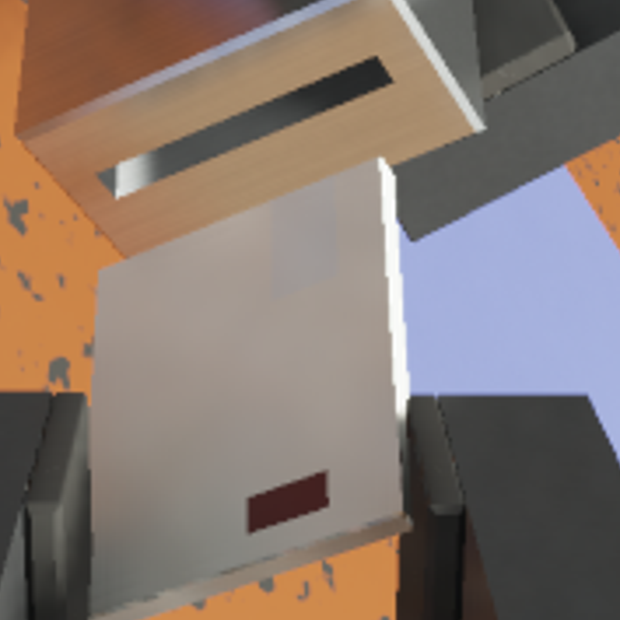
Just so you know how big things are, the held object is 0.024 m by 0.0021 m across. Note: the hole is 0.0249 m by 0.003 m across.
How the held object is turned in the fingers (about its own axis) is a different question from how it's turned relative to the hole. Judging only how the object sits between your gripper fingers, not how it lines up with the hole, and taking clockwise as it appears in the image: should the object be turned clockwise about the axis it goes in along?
Yes
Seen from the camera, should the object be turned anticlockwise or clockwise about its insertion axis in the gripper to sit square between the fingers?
Clockwise
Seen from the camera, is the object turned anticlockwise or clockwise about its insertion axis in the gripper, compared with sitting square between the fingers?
Anticlockwise
